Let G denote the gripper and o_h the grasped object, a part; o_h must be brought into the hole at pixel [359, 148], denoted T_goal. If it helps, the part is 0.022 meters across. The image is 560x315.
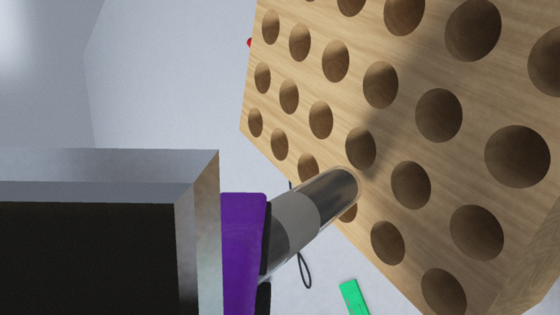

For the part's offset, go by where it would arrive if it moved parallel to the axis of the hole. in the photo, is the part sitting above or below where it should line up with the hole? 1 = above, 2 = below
2
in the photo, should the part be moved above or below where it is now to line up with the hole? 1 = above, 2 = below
1
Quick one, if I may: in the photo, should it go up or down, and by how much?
Up, 17 mm
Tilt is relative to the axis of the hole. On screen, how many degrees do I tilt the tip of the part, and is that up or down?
9°, down
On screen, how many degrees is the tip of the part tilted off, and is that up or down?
9°, up
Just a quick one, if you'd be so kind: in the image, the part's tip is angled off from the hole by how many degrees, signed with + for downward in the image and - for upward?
-9°
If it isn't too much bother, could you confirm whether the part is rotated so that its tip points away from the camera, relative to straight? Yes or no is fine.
Yes
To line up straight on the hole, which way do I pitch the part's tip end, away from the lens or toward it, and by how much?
Toward the lens, 26°
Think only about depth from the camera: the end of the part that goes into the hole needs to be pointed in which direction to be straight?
Toward the camera
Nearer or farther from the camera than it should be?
farther
